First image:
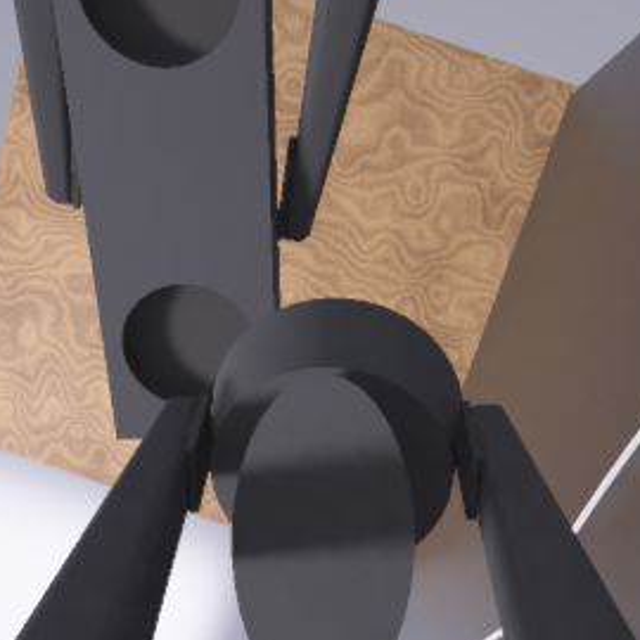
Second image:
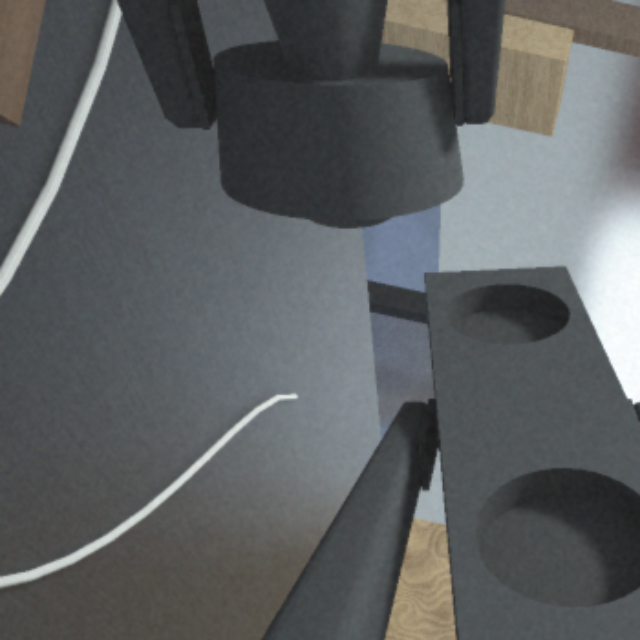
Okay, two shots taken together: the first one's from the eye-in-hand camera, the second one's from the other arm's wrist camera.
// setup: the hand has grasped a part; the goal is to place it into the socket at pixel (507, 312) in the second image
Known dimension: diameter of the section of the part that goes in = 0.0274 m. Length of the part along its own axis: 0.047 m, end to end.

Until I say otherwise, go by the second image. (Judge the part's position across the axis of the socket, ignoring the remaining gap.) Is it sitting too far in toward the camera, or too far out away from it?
Too far in toward the camera
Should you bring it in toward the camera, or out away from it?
Out away from it
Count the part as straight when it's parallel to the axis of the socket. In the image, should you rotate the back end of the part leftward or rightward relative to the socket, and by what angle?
Leftward, 2°
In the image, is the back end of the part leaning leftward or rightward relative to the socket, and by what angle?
Rightward, 2°
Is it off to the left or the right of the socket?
left
